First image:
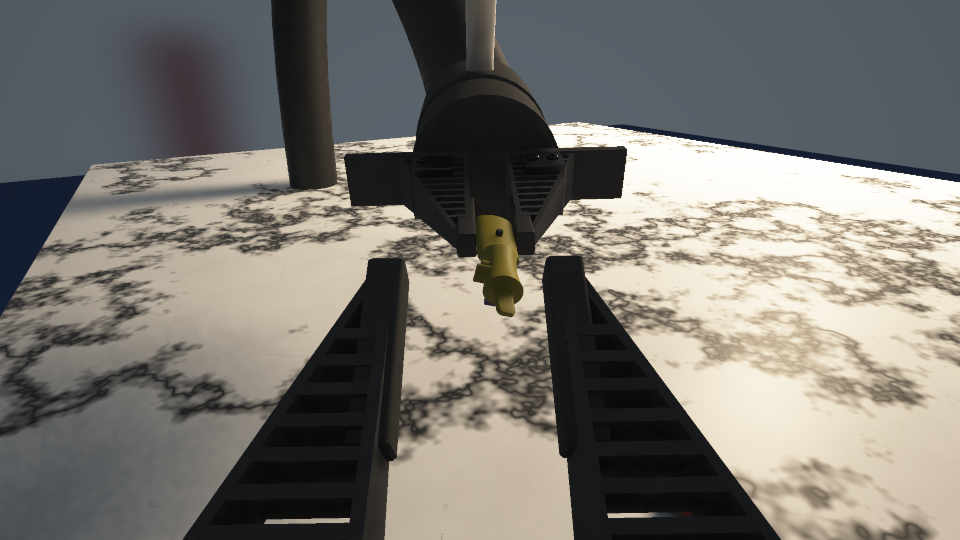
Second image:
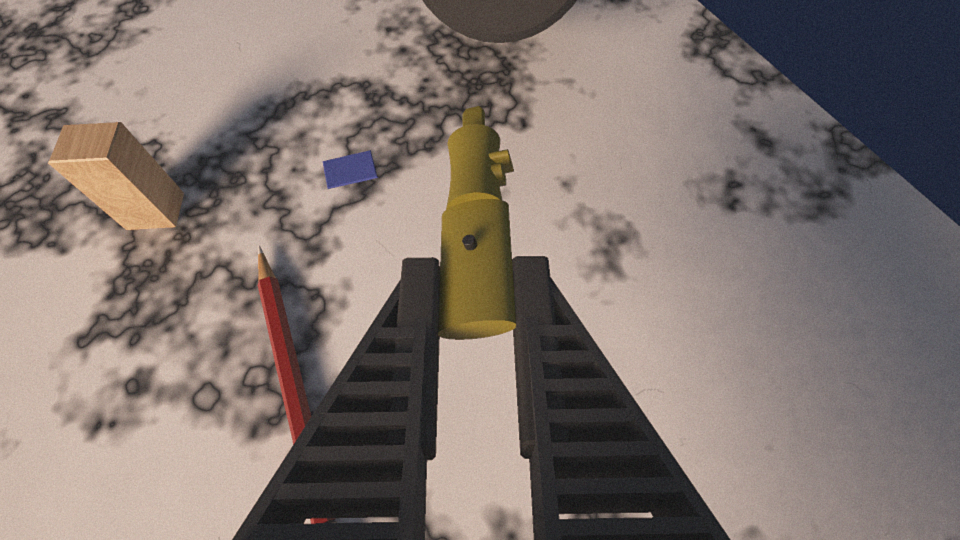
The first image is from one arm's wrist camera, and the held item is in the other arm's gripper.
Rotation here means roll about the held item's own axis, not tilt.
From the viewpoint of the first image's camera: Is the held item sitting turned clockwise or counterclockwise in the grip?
clockwise
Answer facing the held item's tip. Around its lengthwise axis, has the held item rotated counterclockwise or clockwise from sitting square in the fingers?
clockwise
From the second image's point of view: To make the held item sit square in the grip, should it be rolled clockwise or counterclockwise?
clockwise
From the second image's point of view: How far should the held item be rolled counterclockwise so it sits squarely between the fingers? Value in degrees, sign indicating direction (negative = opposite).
-14.9
